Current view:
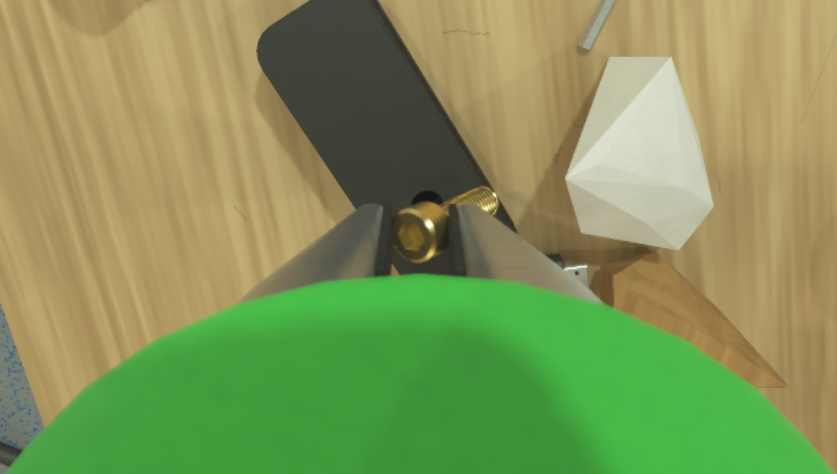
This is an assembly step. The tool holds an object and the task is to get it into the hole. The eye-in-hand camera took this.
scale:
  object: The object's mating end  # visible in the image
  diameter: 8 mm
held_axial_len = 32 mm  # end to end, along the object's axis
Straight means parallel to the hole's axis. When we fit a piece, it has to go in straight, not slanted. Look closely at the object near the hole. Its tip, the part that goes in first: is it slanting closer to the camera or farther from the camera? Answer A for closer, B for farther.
B
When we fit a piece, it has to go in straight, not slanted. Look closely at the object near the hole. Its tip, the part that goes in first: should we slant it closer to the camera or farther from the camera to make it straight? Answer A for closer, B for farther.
A
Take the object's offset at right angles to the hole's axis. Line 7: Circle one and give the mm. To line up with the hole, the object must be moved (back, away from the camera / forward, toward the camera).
Back, away from the camera, 3.1 mm
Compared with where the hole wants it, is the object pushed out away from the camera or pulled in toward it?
Pulled in
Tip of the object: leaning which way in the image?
Right
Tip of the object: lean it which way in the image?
Left
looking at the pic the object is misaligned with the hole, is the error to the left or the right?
to the right
